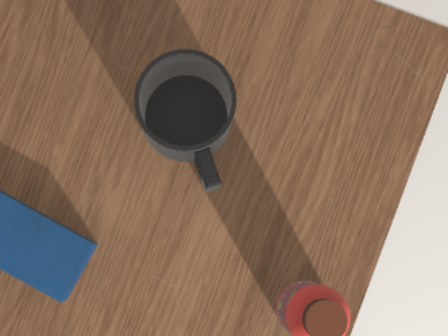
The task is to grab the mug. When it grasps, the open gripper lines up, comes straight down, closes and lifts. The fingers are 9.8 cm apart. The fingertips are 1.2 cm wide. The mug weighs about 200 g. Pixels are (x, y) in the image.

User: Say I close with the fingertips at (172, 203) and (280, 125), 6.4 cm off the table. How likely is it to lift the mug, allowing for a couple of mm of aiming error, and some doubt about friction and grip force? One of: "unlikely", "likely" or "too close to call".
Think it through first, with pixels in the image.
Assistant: Way in: clear.
The fingers overlap it by 1.3 cm from their tips.
Width at the pads: 1.2 cm
Once gripped, the pads press on it head-on.
Weight: about 200 g
Center of mass: (188, 117), 4.9 cm horizontally from the middle of where it's gripped
The pads can hold that.
Answer: likely
